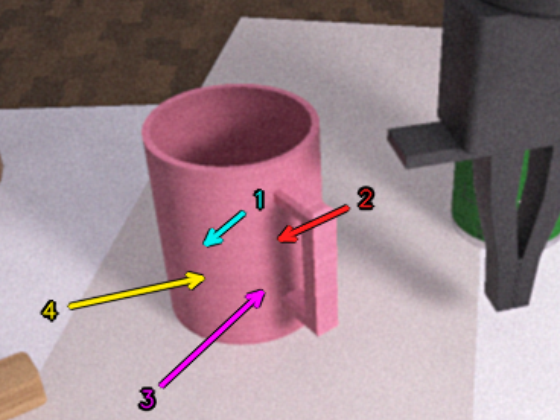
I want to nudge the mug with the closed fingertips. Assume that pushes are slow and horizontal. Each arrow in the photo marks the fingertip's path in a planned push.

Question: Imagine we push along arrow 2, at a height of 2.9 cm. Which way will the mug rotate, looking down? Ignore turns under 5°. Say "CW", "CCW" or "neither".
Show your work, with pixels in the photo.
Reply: The push goes from (346, 208) to (281, 238).
In the photo, it goes mostly left.
The center of mass is at (249, 231). Projected to the push's height, it's at (251, 253).
The push's line passes through the center of mass.
Pushing left, through the center of mass, slides it with almost no turn.
Answer: neither
